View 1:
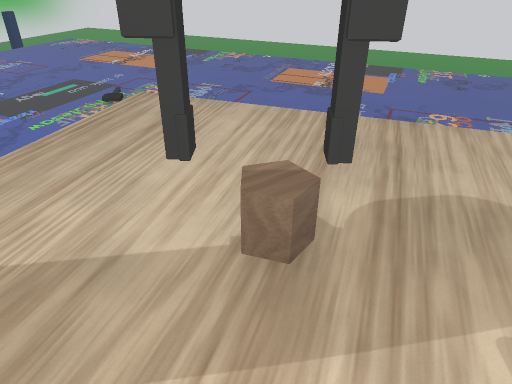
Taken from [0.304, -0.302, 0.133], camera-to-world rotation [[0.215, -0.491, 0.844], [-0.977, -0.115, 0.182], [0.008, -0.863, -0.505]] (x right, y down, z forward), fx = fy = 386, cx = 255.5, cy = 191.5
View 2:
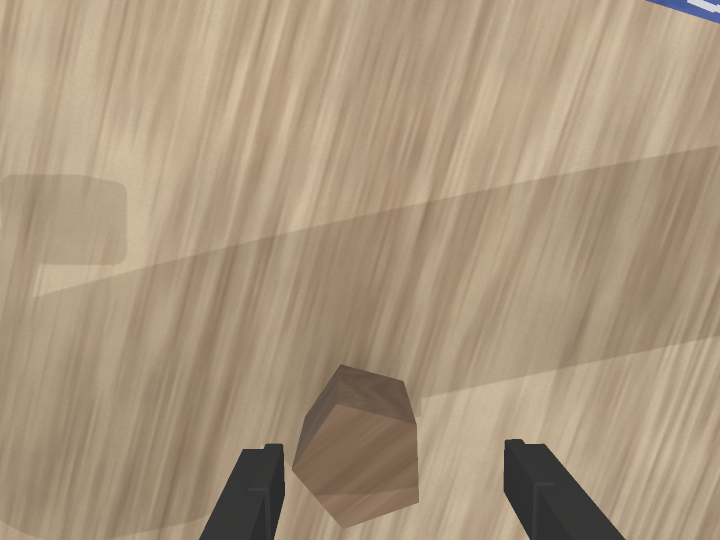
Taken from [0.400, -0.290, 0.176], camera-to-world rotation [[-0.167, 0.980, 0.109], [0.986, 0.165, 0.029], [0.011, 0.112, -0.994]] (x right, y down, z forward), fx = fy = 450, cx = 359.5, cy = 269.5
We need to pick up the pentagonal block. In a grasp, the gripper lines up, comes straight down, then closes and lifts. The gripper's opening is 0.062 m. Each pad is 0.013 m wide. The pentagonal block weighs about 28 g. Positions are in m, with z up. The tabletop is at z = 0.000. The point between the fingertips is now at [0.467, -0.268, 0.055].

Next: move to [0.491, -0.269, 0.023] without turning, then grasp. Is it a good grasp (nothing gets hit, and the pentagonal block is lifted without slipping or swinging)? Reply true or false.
true

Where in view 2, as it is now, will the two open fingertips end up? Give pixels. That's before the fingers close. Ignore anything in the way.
[284, 482] and [455, 479]
